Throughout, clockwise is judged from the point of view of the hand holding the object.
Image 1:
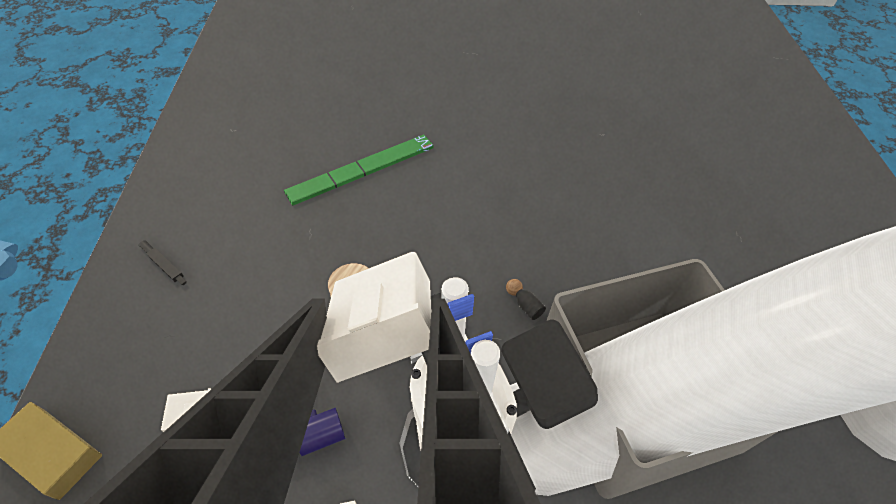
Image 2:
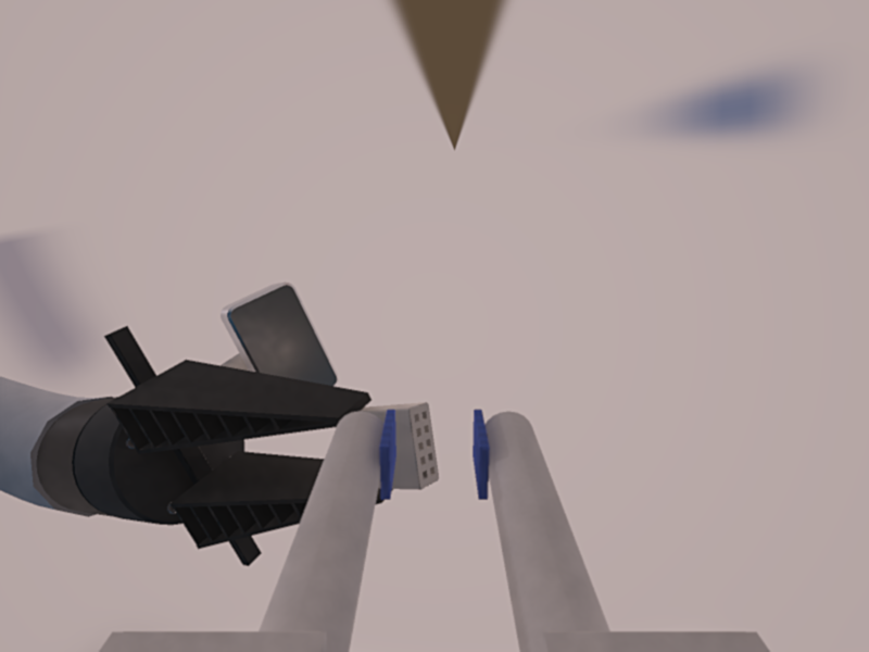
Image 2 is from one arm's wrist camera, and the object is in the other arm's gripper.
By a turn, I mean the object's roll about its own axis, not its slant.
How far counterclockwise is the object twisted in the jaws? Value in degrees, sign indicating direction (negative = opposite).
+22
